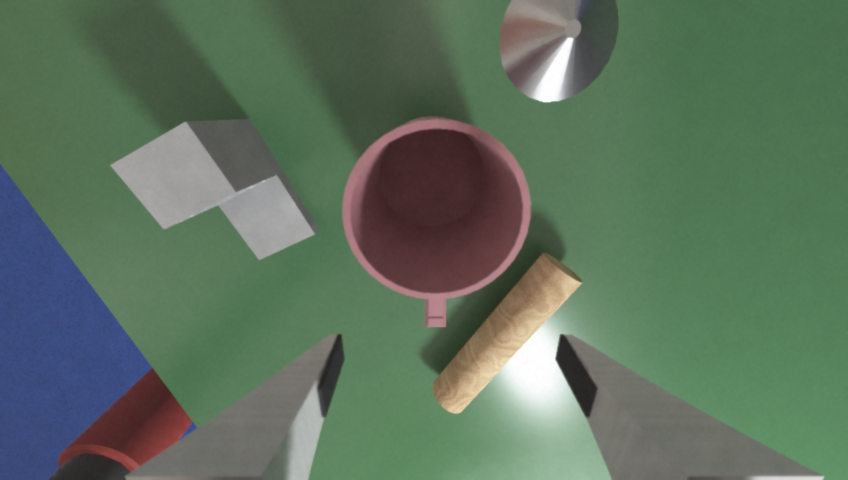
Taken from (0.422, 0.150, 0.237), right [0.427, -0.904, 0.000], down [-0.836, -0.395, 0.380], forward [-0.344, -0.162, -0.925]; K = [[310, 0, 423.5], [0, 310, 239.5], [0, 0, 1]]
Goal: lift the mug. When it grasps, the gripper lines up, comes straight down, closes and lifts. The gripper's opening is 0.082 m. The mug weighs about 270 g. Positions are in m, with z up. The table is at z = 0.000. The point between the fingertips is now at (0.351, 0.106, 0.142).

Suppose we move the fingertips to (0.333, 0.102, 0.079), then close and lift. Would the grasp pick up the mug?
Yes

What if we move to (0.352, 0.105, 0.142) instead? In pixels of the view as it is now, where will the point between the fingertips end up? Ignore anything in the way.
(454, 345)

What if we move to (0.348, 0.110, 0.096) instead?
(433, 285)

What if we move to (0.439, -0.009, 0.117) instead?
(784, 245)

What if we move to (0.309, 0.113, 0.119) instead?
(395, 368)
